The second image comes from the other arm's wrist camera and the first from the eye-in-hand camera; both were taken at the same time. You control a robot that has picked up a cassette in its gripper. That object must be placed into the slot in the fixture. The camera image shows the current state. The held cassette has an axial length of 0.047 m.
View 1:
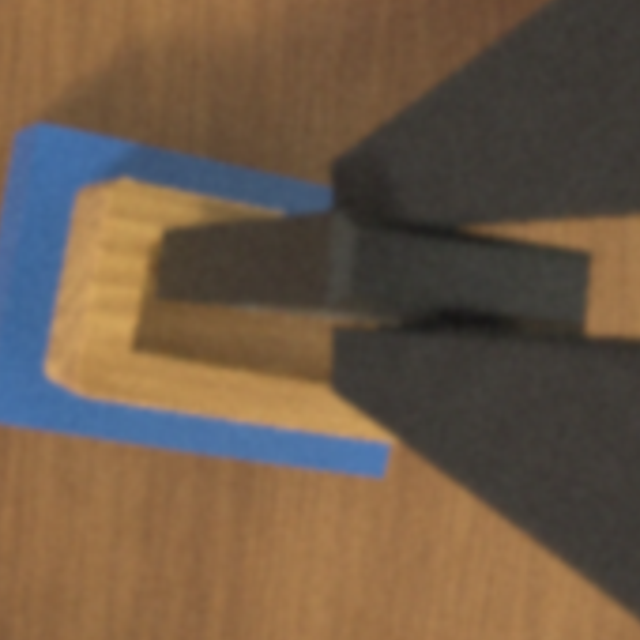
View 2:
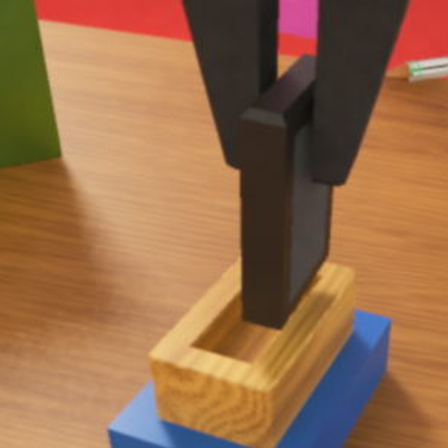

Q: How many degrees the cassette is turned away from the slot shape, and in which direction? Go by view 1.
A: 4° counterclockwise

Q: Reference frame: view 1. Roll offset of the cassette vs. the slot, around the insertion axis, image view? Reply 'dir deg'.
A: ccw 4

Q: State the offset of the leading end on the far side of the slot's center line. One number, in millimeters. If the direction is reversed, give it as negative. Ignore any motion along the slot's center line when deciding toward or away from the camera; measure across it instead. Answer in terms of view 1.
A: -3.3

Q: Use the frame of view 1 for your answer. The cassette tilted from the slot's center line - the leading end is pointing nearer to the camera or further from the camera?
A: Nearer

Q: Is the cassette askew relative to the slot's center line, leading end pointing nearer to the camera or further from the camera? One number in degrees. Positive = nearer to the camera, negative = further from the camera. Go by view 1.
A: 2

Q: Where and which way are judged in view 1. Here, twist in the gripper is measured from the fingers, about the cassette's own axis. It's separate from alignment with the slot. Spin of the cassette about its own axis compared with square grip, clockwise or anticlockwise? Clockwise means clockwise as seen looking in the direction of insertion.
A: Clockwise

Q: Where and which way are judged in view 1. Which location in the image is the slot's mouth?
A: (270, 318)

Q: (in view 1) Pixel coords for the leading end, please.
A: (264, 277)

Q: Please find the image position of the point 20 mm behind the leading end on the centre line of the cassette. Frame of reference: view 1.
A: (340, 277)

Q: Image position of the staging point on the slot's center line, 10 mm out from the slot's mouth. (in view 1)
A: (302, 323)

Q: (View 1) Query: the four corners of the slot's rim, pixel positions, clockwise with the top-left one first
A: (154, 241), (393, 290), (375, 389), (135, 348)

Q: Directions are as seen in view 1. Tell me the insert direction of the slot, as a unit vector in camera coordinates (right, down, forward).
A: [-0.21, -0.03, 0.98]

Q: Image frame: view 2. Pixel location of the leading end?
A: (287, 291)

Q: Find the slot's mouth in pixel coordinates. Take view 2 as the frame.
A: (260, 309)

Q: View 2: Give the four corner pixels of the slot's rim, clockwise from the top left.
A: (266, 263), (320, 277), (253, 362), (193, 345)

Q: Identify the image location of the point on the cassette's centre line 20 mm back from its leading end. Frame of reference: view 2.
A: (290, 210)

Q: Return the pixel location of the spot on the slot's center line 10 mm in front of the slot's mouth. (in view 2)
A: (259, 270)

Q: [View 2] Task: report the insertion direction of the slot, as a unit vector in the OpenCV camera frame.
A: [-0.06, 0.76, 0.64]

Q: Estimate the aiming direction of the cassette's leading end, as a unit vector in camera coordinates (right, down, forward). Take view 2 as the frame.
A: [-0.08, 0.74, 0.67]

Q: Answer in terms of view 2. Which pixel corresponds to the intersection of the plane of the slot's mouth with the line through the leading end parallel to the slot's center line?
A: (287, 306)

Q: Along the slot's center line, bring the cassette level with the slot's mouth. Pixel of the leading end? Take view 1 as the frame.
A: (252, 276)

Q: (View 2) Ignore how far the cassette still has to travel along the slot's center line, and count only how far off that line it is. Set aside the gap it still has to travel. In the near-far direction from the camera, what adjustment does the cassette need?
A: Move it nearer the camera.

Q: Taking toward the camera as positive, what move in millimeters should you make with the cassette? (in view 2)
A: 1.1 mm

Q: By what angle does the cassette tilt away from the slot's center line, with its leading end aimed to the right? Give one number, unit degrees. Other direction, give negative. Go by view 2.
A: -1
